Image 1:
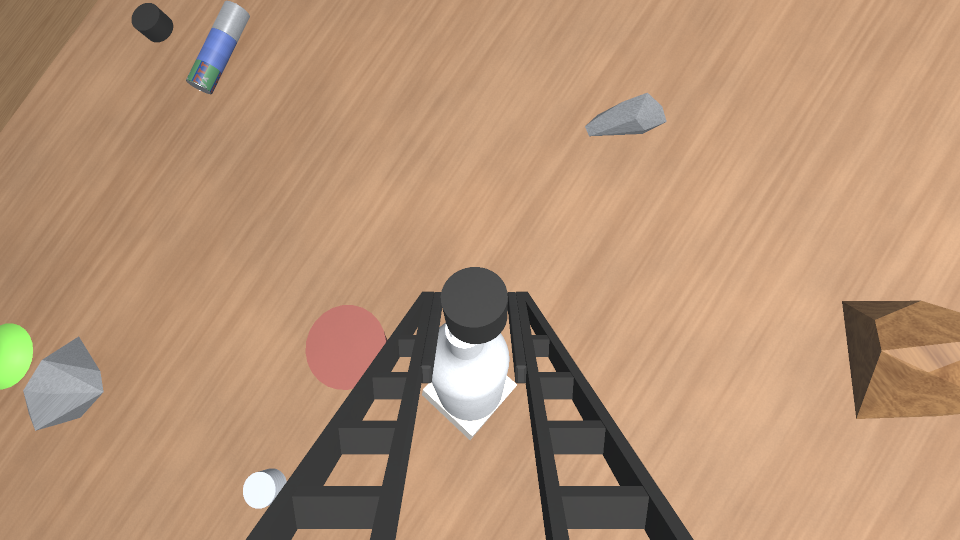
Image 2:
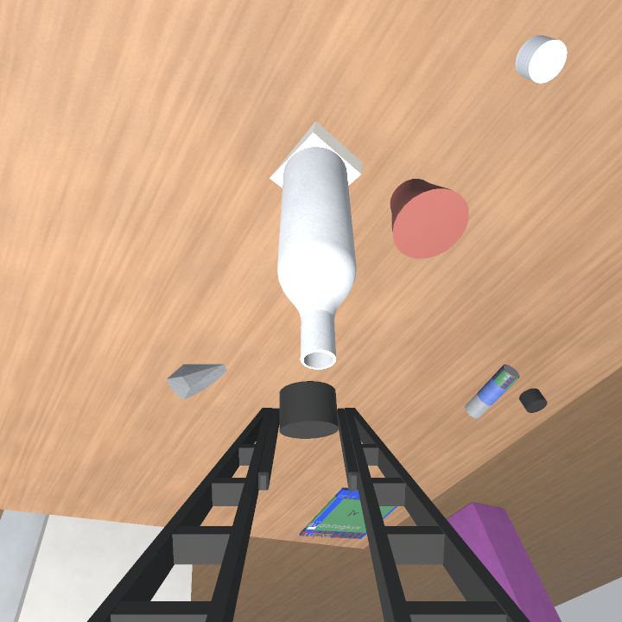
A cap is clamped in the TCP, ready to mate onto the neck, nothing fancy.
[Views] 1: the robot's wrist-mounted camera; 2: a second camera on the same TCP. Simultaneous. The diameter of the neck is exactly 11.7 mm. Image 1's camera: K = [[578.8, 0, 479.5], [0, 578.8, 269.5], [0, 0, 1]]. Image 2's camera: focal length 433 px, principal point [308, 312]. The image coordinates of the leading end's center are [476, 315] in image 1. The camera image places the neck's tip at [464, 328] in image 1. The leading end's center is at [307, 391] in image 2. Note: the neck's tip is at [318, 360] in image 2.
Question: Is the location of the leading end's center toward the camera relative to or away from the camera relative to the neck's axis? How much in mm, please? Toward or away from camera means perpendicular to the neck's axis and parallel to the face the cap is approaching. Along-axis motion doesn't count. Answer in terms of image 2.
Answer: away, 0.9 mm
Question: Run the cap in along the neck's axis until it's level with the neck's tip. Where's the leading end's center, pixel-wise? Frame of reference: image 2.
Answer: [307, 361]
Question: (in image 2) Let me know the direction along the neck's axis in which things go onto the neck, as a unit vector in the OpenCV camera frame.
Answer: [0.00, -0.77, 0.63]
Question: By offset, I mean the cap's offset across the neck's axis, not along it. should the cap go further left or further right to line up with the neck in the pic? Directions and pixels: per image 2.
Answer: further right
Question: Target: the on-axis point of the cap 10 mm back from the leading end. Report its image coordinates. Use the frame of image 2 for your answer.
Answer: [308, 423]
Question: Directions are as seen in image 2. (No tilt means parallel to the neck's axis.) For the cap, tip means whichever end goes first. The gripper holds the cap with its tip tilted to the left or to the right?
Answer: The tip is tilted to the left.
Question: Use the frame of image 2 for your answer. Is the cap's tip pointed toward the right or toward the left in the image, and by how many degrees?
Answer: Toward the left, 2°
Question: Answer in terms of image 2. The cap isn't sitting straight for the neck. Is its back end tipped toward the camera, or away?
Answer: Away
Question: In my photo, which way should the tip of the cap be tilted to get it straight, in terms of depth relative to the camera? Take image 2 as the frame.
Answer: Away from the camera
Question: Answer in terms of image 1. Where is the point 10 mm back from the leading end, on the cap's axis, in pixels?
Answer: [474, 299]
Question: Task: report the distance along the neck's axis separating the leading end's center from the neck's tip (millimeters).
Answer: 11.0 mm
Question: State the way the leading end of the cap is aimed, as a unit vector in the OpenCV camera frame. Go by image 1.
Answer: [0.04, 0.47, 0.88]
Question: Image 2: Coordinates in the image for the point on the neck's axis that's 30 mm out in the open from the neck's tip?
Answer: [319, 450]
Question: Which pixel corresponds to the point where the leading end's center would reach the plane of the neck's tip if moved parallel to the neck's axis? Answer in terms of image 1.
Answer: [476, 325]
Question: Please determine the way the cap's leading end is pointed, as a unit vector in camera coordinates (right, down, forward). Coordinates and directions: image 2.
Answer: [-0.04, -0.85, 0.53]
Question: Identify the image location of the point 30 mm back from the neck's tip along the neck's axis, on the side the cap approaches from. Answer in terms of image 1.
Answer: [461, 297]
